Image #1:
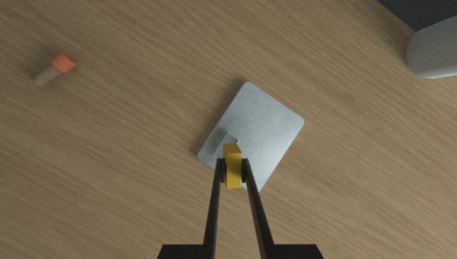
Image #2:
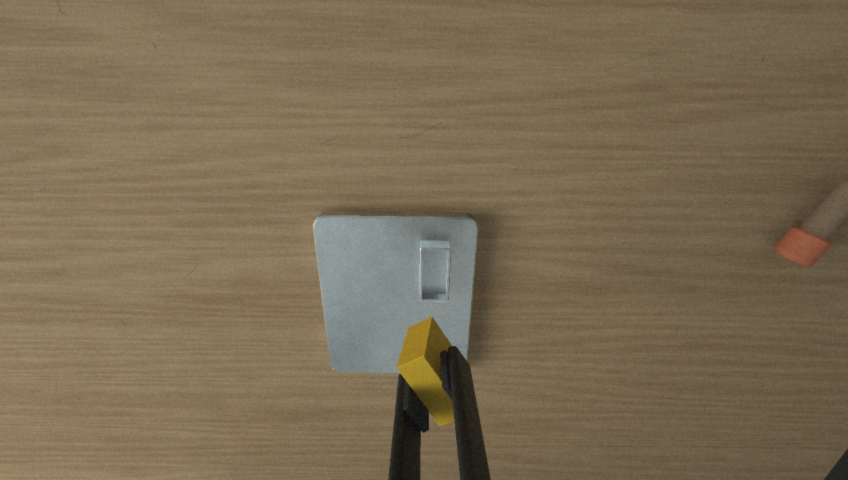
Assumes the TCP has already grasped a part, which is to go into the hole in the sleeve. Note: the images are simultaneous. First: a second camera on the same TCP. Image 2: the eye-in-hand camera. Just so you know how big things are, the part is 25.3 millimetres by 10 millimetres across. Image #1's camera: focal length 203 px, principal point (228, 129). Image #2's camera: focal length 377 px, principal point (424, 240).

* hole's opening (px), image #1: (225, 148)
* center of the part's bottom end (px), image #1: (229, 159)
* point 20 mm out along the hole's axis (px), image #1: (227, 151)
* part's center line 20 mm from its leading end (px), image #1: (233, 169)
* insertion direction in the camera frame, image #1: [-0.07, -0.08, 0.99]
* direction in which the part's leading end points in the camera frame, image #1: [-0.13, -0.22, 0.97]
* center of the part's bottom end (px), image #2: (438, 348)
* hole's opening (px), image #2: (434, 275)
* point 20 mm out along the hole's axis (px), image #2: (436, 300)
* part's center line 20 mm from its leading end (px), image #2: (433, 387)
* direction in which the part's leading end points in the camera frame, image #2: [0.13, -0.35, 0.93]
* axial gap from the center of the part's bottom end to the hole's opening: 50 mm
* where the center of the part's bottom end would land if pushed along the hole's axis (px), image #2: (435, 275)
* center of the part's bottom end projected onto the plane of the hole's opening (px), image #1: (225, 148)

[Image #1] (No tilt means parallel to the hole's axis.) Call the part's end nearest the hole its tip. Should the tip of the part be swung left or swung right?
It should be swung right.

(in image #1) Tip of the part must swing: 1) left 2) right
2

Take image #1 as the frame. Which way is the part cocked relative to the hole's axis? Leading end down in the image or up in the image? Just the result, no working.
up

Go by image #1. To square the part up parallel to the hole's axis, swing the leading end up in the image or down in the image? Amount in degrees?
down, 8°

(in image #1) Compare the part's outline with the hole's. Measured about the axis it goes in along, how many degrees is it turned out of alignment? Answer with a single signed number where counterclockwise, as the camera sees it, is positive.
+33 degrees

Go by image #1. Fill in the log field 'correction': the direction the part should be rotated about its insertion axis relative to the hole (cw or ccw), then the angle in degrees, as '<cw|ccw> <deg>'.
cw 33
